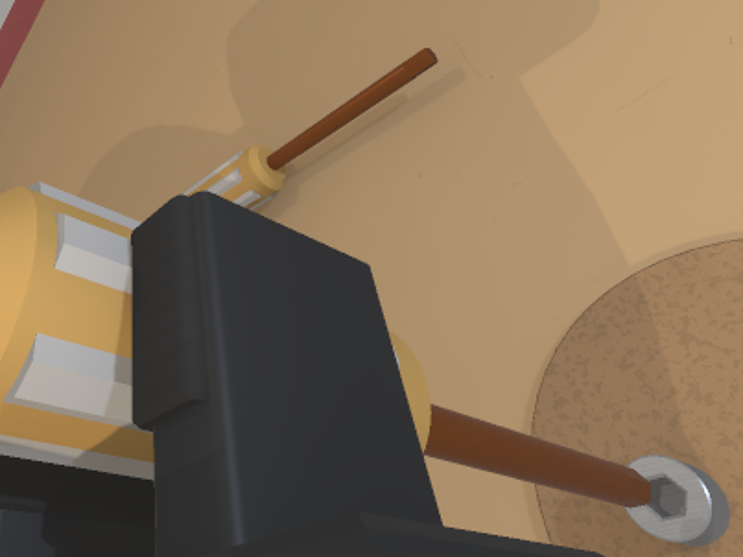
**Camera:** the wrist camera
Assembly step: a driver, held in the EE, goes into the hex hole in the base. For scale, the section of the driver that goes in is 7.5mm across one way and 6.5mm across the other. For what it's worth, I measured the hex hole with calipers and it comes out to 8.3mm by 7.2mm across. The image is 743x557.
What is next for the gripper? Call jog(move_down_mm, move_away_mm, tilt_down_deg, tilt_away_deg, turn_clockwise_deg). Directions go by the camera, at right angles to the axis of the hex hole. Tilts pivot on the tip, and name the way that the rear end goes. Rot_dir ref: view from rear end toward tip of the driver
jog(0.0, -0.1, 0, 0, 0)
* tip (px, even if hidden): (632, 488)
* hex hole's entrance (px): (662, 496)
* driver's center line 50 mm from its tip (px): (496, 449)
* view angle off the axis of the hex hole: 20°
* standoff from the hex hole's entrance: 13.7 mm
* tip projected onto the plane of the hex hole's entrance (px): (662, 496)
